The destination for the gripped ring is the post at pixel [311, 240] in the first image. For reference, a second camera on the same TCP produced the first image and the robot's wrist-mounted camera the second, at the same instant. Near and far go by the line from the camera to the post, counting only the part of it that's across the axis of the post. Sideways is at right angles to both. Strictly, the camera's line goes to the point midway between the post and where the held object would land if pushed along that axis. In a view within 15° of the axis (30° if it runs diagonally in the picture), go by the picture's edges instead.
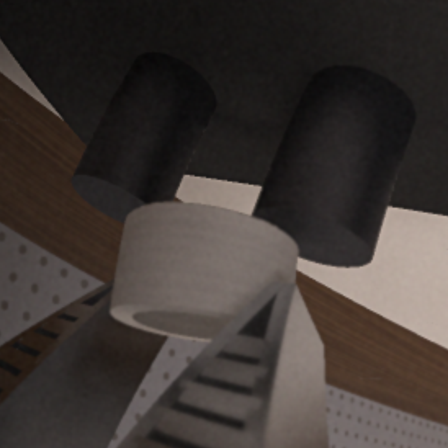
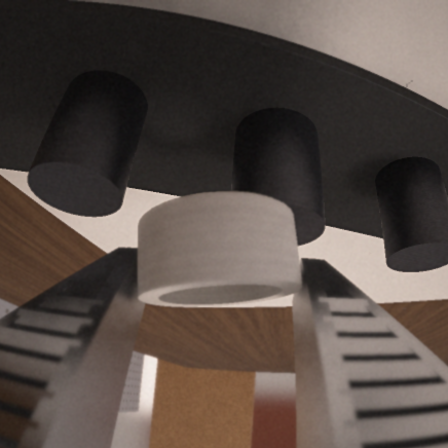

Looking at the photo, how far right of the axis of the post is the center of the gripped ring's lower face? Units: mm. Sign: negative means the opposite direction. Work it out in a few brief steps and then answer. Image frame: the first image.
Leading end at (211, 239), post at (311, 240)
Gap along the axis ≈ 4.9 mm
Pushed straight on, it lands at (222, 210)
Its miss has a component of 94.2 px left
Scale that way ≈ 5.95 px/mm
Offset = 94.2 / 5.95 = 15.8 mm
=> -15.8
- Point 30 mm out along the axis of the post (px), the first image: (265, 428)
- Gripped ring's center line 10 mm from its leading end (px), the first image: (202, 303)
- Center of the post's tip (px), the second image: (276, 228)
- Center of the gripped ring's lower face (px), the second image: (215, 224)
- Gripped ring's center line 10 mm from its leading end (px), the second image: (219, 276)
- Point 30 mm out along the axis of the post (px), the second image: (272, 366)
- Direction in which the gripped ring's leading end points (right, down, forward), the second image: [-0.07, -0.96, 0.27]
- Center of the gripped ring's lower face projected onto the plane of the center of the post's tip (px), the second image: (218, 202)
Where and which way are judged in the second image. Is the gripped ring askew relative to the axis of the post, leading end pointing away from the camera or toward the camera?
Toward
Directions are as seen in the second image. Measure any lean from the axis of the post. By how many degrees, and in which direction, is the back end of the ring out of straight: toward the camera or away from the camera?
7°, away from the camera
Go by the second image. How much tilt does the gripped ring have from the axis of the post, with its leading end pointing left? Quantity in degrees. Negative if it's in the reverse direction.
8
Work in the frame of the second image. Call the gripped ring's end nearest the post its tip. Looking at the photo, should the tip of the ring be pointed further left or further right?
It should be pointed further right.
